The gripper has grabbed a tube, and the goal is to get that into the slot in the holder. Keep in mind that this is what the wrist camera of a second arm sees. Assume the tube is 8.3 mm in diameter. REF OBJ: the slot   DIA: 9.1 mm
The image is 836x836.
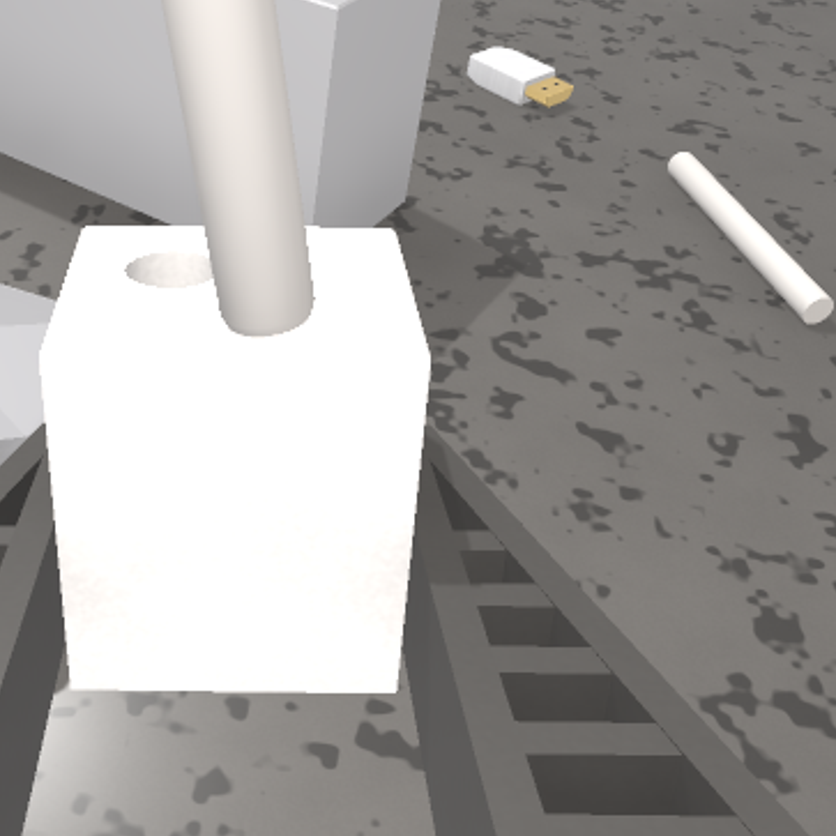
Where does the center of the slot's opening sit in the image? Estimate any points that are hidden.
[172, 269]

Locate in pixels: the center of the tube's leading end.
[268, 315]

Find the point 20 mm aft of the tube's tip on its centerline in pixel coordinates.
[231, 83]

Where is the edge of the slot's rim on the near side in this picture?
[171, 288]

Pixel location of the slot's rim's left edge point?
[124, 269]

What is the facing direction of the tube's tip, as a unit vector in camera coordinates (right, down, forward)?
[0.16, 0.80, 0.58]

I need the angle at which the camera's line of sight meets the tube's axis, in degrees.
63°

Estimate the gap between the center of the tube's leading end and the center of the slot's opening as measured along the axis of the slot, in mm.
0.7 mm

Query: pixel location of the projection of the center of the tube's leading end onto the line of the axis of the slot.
[172, 261]

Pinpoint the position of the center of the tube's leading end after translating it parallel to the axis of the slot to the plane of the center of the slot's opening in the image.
[268, 323]

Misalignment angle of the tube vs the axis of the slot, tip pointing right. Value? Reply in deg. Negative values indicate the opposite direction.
9

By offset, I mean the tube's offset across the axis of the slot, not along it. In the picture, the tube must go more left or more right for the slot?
More left

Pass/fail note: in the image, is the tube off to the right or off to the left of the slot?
Off to the right

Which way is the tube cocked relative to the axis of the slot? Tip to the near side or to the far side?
Far side

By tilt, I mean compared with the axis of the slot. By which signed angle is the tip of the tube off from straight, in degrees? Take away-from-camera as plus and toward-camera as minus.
+3°

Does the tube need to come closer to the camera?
No.

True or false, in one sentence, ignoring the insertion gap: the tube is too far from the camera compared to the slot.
False, it is not too far from the camera.
